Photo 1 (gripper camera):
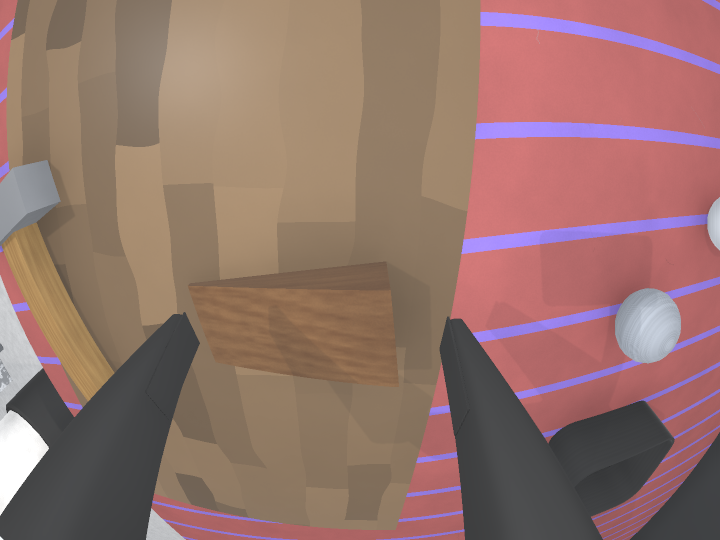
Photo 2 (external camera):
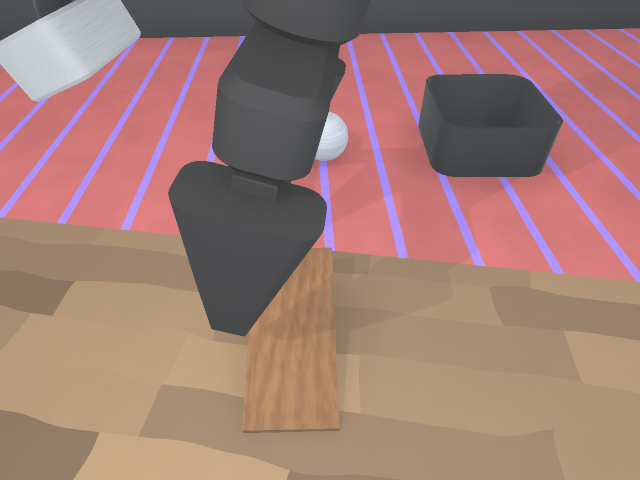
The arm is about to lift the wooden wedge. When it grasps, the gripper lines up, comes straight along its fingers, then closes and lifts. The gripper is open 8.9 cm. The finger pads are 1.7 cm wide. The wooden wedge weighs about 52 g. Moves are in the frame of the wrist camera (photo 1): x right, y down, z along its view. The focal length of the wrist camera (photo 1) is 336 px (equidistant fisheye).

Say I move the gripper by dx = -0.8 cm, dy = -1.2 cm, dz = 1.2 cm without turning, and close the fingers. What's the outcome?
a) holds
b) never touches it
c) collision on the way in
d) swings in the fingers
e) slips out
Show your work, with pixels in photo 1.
Open fingertips: (188, 292) and (415, 295)
Their height above the table: 3.7 cm
Way in: clear.
Between the pads: nothing. They close 0.4 cm short of it.
Answer: b

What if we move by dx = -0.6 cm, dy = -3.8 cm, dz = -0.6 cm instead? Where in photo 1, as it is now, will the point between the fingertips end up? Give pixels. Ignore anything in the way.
(289, 217)
